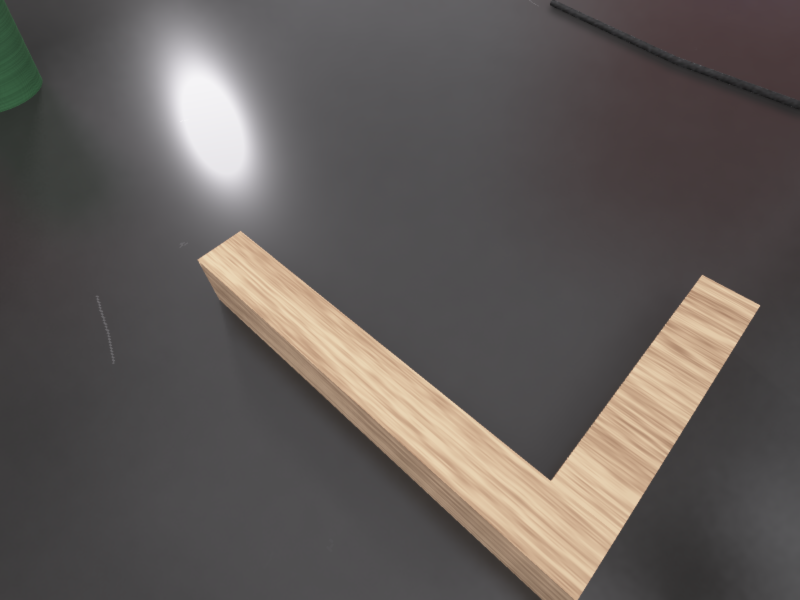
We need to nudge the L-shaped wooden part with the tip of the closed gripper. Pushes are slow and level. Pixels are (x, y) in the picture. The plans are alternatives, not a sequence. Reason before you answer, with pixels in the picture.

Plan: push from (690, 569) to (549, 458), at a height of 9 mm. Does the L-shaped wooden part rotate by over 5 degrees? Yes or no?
Center of mass: (473, 393)
The line of the push goes through the center of mass.
That leaves almost no lever to turn it.
Answer: No

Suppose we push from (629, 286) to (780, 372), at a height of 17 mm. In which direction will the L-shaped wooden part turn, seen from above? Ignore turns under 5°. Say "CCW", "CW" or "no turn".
Center of mass: (473, 393)
Looking along the push, its line passes 68 mm left of the center of mass.
Pushing on the left turns it clockwise.
Answer: CW
